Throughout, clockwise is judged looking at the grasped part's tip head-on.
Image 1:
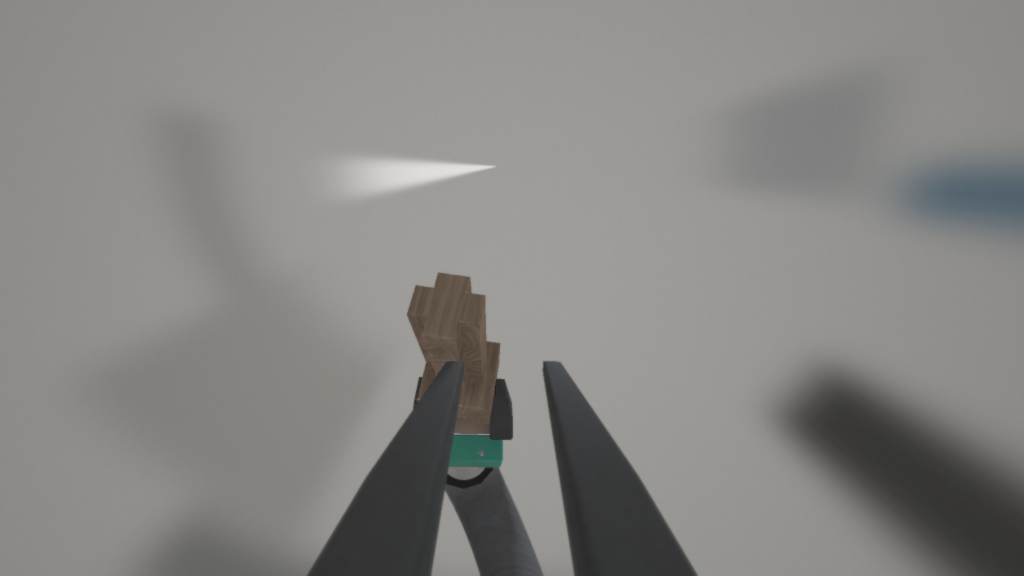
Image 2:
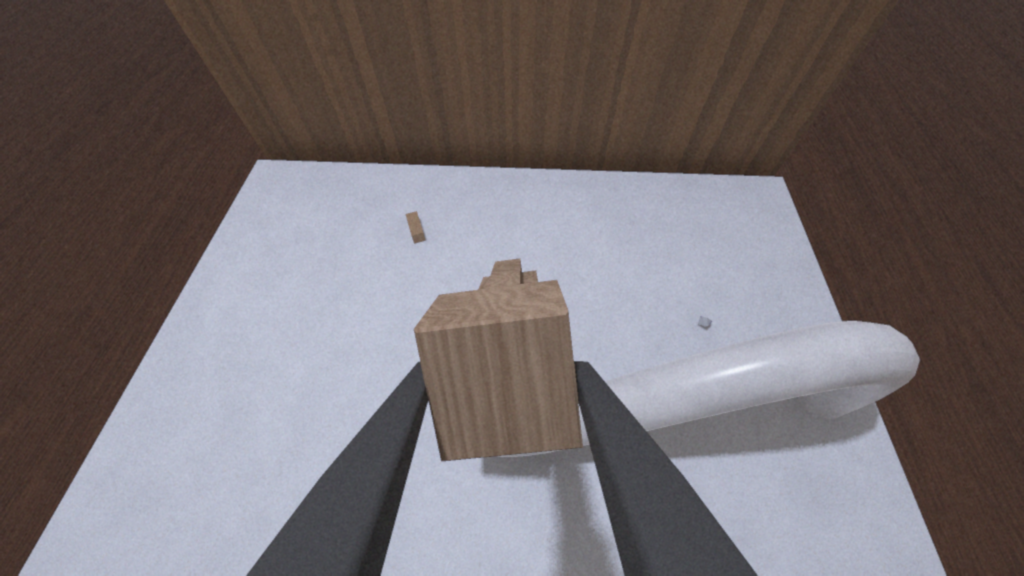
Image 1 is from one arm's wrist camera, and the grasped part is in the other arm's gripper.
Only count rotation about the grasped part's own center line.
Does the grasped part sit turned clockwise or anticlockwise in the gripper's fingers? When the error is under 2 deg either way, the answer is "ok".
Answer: Clockwise
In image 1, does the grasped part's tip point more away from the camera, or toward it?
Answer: Toward
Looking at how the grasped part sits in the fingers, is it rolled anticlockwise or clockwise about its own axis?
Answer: Clockwise
